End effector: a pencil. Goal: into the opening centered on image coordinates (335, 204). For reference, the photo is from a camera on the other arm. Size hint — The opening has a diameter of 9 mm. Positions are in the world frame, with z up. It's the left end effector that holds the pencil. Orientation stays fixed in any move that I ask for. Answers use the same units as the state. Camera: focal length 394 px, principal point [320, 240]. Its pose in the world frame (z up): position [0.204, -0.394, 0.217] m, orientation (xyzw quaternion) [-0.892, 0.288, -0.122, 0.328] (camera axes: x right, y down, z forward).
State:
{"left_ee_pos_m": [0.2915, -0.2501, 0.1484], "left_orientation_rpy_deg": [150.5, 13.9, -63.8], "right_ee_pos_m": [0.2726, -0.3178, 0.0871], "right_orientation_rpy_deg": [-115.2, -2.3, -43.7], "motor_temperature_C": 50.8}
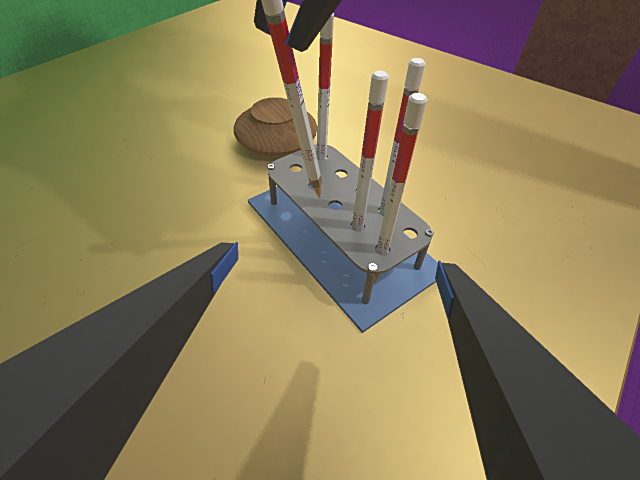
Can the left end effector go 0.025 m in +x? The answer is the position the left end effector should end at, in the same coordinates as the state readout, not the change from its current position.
[0.3165, -0.2501, 0.1484]
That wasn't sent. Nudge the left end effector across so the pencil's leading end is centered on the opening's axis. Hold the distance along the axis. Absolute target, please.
[0.3002, -0.2556, 0.1484]
